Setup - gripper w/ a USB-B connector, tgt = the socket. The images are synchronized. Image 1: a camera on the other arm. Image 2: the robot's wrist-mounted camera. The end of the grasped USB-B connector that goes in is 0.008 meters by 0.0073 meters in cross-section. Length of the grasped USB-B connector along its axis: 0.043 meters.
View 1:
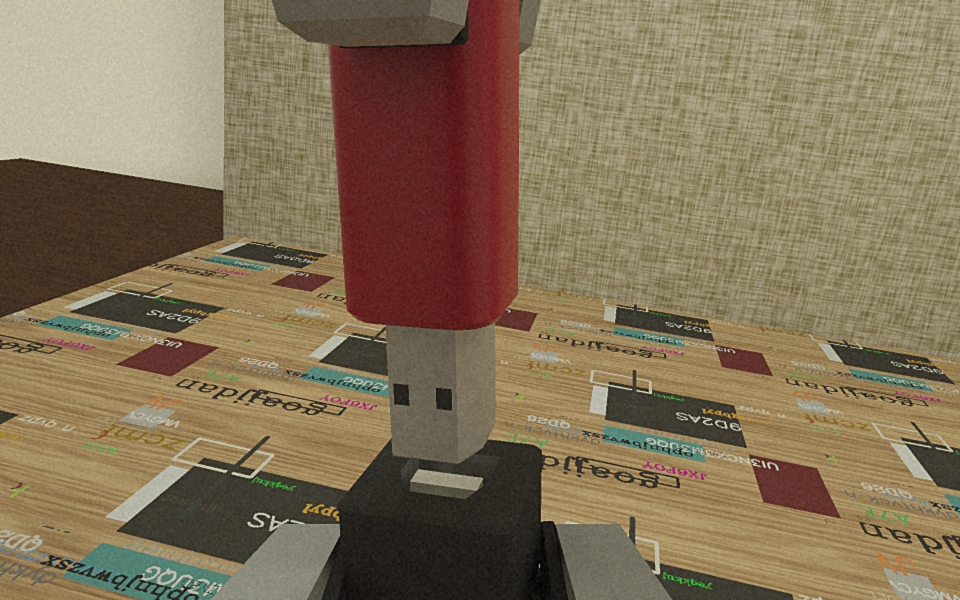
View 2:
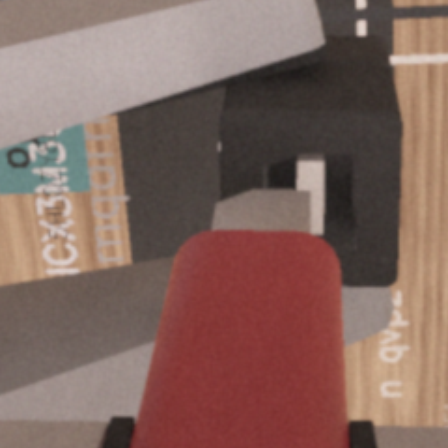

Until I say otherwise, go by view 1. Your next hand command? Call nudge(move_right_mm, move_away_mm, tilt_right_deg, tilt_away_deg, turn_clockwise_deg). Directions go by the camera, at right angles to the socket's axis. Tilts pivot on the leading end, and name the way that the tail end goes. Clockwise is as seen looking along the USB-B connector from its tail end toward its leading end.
nudge(0.5, 3.7, 0, 0, 0)
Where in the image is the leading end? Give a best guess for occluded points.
(439, 440)
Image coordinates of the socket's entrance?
(446, 472)
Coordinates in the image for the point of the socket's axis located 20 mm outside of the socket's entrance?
(440, 261)
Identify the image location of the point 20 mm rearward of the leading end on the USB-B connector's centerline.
(432, 206)
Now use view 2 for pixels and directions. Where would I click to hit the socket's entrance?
(310, 201)
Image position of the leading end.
(263, 236)
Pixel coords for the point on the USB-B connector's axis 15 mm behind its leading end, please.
(254, 330)
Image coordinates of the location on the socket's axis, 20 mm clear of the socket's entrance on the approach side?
(309, 320)
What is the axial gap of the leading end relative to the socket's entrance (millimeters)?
5 mm
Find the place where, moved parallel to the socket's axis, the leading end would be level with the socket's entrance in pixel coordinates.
(265, 209)
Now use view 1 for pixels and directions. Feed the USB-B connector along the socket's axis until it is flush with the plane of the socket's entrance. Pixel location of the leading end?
(441, 494)
